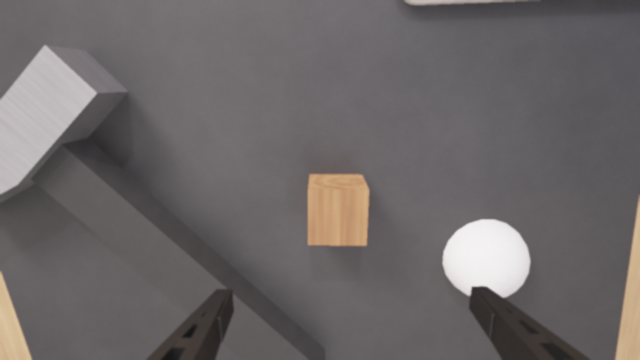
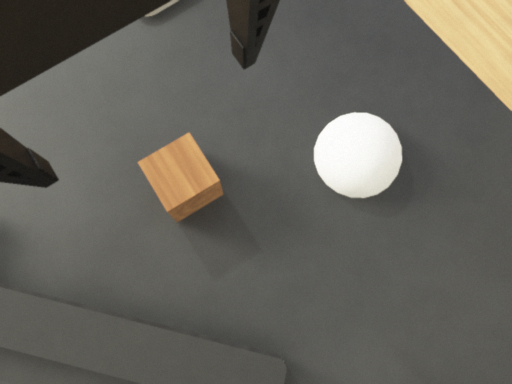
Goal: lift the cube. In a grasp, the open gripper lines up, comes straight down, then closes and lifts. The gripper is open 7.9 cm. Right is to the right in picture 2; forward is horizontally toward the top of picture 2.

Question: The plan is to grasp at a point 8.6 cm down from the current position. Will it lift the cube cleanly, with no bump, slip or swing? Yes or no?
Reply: Yes
